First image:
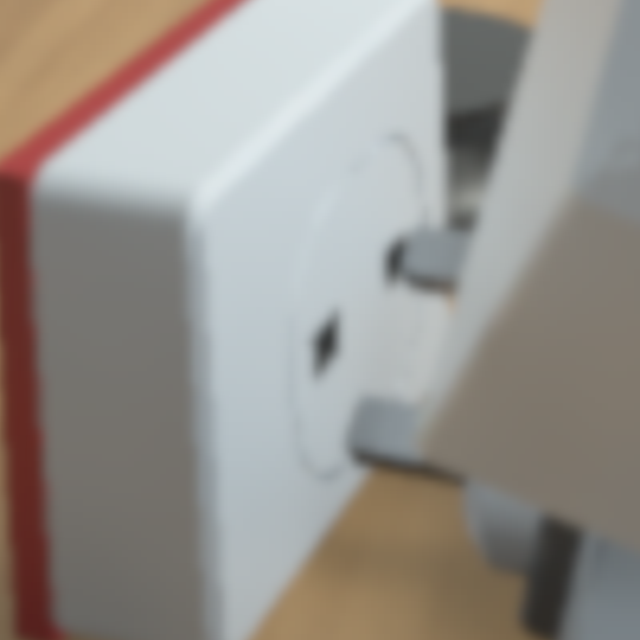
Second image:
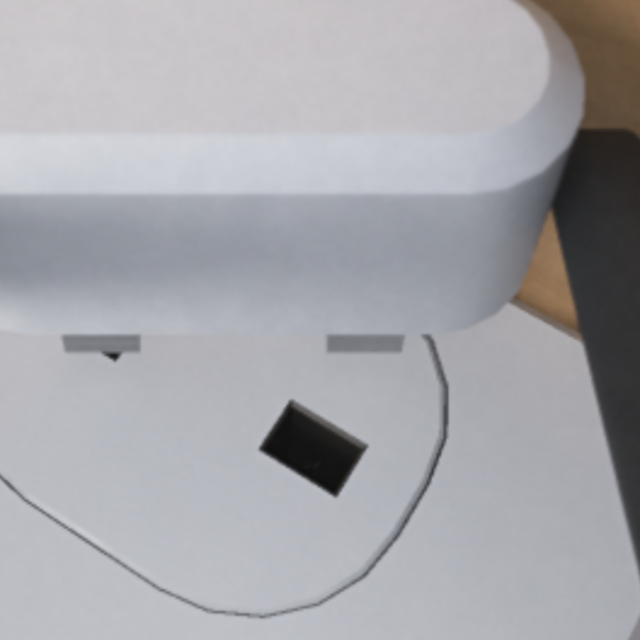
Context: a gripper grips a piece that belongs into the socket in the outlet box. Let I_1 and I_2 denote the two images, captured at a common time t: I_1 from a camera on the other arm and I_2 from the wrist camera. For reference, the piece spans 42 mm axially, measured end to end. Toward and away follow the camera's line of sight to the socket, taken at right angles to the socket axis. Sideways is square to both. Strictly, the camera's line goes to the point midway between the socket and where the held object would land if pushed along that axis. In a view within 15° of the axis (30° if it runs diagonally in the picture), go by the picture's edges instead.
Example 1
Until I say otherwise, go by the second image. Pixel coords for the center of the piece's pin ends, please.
(233,333)
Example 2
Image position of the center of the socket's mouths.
(202,380)
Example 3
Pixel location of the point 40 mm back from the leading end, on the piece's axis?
(233,70)
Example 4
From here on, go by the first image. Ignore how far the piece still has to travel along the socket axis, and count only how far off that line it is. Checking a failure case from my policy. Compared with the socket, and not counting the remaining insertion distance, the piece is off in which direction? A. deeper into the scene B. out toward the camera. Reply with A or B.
A
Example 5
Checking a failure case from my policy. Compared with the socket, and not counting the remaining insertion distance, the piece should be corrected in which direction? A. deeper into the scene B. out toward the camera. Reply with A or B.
B
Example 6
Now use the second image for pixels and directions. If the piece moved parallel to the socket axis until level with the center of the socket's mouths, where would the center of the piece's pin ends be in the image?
(233,345)
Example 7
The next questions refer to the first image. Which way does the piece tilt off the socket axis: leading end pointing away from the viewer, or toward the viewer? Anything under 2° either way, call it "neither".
neither
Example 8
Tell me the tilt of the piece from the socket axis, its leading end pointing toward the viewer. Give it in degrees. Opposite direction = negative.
0
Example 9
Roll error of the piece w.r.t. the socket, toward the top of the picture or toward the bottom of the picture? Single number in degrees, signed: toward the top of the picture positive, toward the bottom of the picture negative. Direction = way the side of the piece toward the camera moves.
-33
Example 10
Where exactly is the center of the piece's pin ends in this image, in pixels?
(382,340)
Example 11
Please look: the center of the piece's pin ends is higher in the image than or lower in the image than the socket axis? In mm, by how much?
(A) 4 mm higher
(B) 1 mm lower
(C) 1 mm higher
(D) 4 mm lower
D
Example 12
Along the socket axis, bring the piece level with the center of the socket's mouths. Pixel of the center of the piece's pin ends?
(362,337)
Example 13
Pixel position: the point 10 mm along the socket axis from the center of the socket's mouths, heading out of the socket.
(444,314)
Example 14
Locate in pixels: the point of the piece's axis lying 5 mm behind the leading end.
(423,347)
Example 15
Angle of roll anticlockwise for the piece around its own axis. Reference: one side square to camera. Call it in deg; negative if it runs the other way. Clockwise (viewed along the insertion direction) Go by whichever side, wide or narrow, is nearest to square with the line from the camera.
-28
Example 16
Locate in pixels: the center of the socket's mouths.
(362,301)
